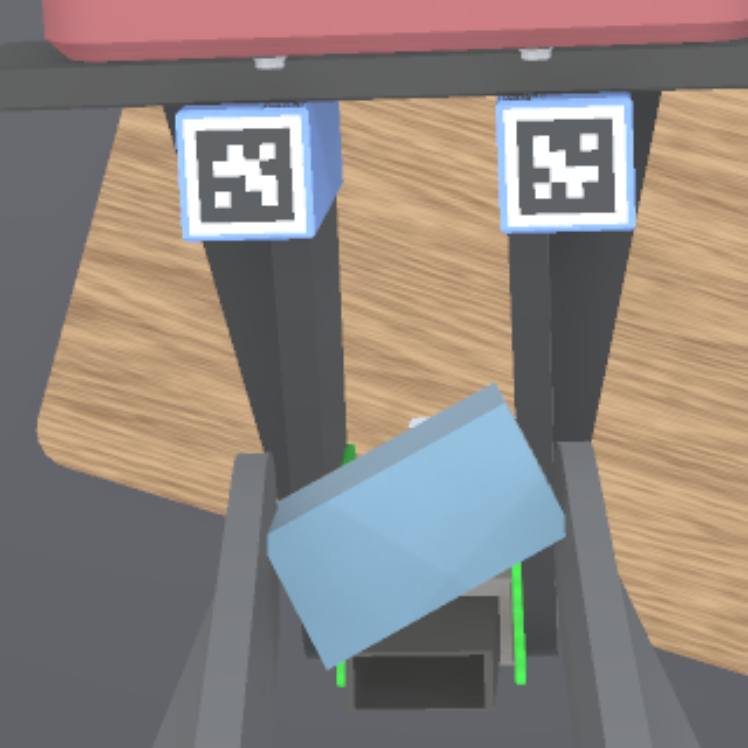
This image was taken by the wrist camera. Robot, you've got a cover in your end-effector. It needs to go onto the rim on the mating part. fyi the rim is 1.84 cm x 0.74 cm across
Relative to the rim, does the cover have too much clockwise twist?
No.
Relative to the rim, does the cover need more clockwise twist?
Yes.
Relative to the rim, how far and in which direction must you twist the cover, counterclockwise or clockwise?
Twist it 27° clockwise.
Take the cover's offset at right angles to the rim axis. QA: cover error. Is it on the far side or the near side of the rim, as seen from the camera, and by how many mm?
Near side, 37.9 mm
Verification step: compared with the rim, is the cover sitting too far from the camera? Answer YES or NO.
NO
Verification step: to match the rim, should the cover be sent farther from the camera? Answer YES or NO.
YES
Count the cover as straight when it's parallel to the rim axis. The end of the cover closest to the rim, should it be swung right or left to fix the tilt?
It should be swung right.
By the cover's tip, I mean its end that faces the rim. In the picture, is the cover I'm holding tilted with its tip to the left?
Yes
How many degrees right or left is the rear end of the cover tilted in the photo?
4° right.
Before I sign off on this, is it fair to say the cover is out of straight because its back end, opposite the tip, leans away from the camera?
No
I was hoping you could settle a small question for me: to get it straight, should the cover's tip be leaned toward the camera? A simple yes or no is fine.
Yes
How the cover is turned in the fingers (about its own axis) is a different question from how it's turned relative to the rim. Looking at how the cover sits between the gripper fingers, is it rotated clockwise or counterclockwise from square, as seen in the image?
Counterclockwise
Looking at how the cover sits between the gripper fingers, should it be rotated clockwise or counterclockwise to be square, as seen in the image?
Clockwise
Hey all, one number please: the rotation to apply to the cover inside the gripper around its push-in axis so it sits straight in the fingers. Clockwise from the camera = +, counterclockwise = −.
27°
